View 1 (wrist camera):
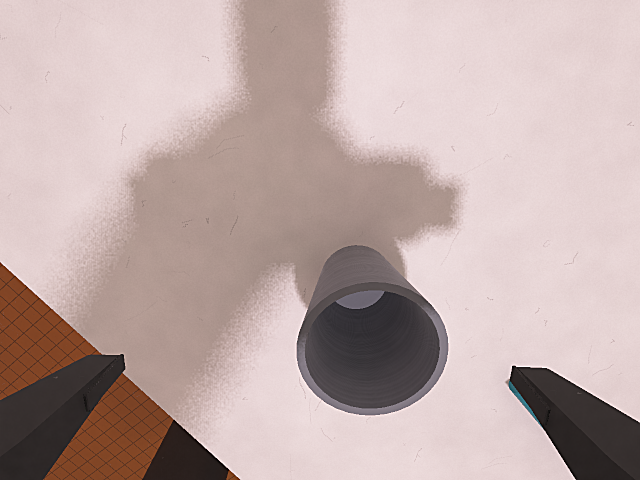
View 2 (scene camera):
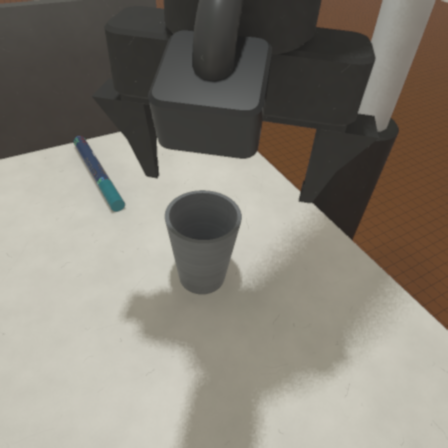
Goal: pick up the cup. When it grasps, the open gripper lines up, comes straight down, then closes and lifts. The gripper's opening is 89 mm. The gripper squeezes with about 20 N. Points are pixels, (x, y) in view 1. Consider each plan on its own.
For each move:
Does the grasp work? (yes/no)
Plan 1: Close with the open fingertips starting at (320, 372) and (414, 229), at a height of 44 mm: yes
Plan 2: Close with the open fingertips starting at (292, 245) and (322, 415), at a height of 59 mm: no
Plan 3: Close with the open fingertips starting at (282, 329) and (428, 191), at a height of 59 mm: no
